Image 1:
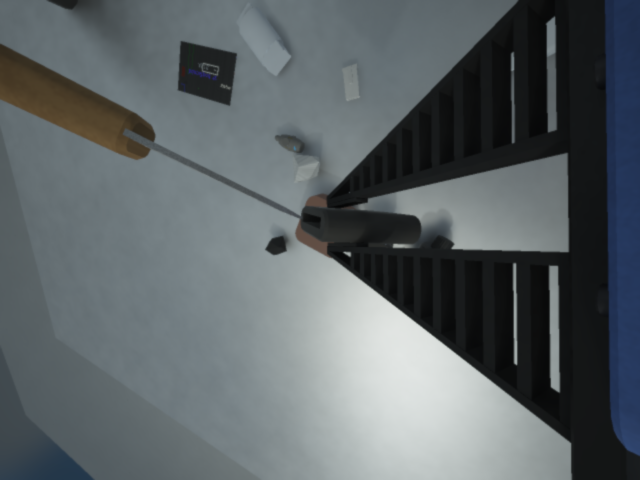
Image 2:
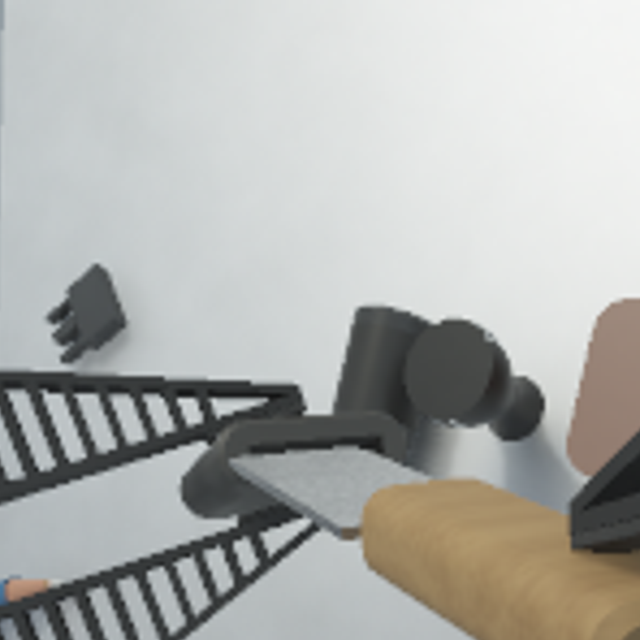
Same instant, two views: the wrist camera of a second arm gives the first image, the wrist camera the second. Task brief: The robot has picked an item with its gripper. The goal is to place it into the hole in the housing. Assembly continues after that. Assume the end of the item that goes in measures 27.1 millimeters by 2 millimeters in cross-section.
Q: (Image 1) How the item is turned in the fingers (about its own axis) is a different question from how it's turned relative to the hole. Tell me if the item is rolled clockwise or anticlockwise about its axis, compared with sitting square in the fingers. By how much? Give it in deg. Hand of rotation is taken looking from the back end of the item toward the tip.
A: Anticlockwise, 12°
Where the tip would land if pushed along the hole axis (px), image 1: [316, 217]

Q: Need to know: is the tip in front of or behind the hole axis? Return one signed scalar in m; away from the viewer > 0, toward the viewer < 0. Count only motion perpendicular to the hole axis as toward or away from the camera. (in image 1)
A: -0.009
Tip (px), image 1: [294, 215]
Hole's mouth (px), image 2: [318, 451]
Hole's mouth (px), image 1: [310, 219]
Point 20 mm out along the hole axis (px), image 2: [348, 429]

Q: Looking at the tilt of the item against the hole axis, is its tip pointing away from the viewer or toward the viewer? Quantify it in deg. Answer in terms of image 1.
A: 0°

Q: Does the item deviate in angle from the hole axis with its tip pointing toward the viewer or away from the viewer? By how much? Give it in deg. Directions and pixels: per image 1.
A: 0°
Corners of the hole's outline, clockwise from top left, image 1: [303, 212], [321, 217], [320, 229], [302, 221]
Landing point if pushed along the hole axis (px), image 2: [279, 464]

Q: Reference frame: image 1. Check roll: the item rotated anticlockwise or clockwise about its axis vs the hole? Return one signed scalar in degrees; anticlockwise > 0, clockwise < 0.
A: 0
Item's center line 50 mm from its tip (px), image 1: [174, 157]

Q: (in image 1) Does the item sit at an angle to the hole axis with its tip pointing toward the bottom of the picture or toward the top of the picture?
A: Down

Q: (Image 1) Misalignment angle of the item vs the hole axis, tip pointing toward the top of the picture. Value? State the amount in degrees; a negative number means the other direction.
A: -22
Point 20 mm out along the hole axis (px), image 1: [268, 217]
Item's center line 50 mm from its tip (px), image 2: [394, 508]
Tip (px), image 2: [291, 455]

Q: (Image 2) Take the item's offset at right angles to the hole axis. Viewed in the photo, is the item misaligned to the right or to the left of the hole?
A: Left

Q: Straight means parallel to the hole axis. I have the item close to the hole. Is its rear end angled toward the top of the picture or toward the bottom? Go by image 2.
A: Bottom

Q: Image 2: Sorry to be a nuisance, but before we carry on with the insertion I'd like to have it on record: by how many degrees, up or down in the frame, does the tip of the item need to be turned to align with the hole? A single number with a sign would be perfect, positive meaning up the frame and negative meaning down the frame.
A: -21°
